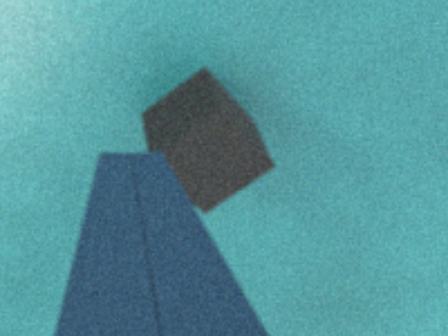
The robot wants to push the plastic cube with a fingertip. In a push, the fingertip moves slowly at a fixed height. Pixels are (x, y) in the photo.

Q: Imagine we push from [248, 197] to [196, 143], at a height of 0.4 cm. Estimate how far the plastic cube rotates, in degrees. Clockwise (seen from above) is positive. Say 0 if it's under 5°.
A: 41
